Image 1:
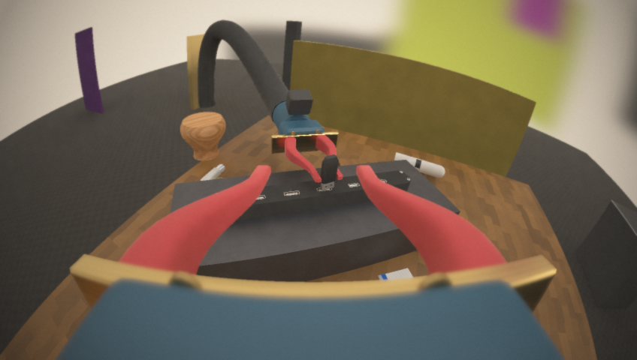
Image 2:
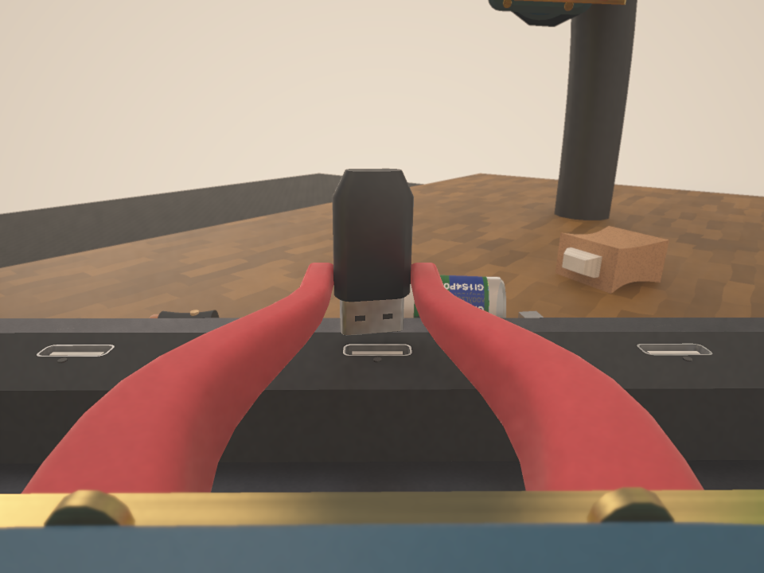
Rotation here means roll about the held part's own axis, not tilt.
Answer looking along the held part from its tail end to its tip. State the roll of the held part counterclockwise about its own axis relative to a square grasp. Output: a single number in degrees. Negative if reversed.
12
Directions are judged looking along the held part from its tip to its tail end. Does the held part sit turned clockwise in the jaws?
Yes
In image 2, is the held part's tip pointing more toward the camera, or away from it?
Away
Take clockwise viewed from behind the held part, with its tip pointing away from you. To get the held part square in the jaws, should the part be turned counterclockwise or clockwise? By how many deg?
Clockwise, 12°
